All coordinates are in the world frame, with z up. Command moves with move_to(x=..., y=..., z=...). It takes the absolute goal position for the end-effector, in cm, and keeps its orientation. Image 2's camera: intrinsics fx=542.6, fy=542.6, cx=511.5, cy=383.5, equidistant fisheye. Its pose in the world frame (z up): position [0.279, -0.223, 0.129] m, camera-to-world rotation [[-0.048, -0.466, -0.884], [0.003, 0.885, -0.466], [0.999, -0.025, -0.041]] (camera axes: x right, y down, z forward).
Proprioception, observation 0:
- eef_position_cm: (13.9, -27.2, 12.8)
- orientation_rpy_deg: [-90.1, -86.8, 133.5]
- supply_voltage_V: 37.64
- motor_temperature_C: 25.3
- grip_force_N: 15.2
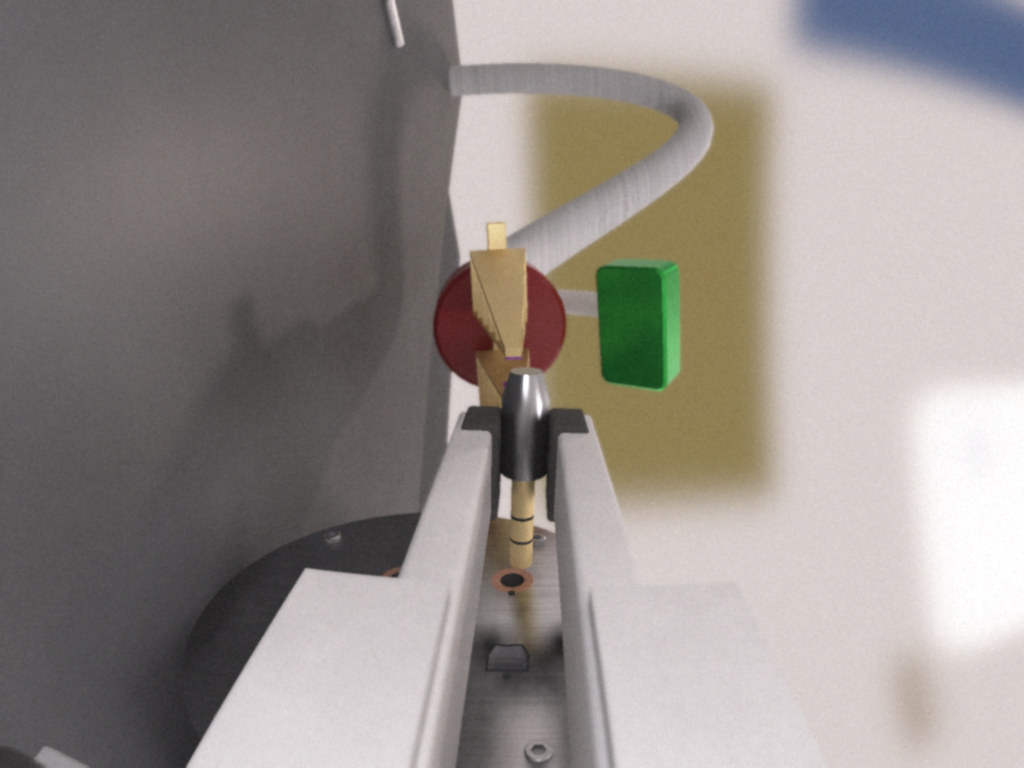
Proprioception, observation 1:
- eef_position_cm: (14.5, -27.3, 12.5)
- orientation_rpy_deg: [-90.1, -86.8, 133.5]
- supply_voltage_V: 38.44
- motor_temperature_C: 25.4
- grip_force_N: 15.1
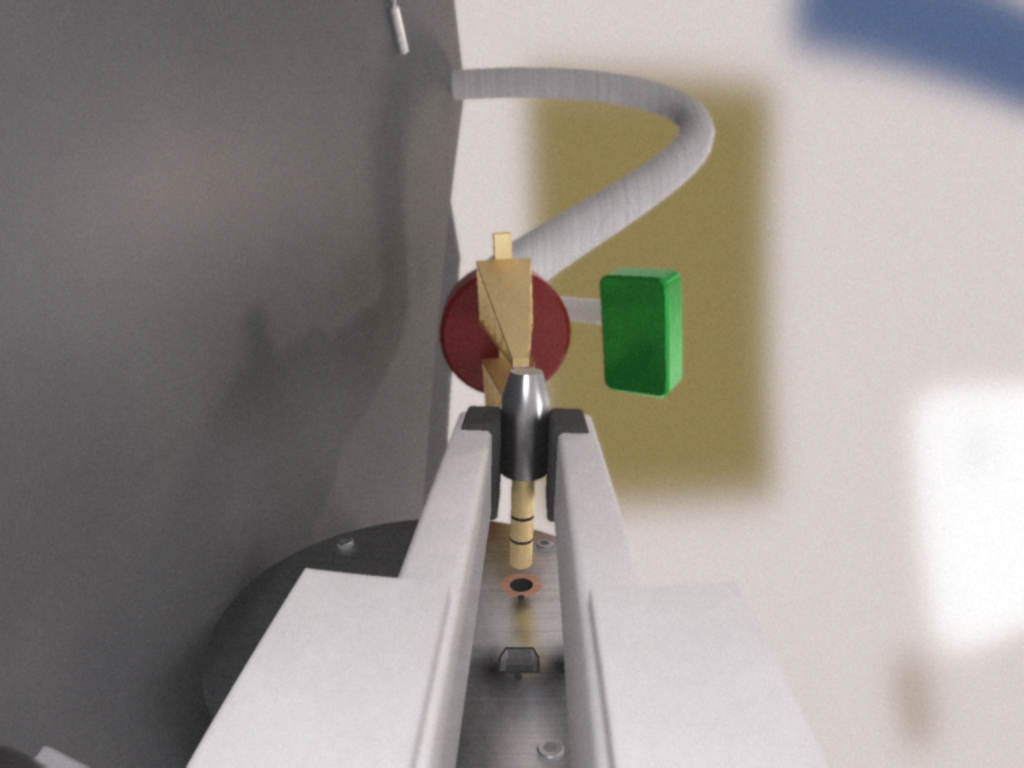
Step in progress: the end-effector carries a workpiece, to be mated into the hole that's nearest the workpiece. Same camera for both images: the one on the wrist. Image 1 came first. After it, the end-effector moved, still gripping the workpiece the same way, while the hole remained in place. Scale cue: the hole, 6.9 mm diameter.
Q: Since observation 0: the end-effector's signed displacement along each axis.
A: (0.6, -0.1, -0.3)
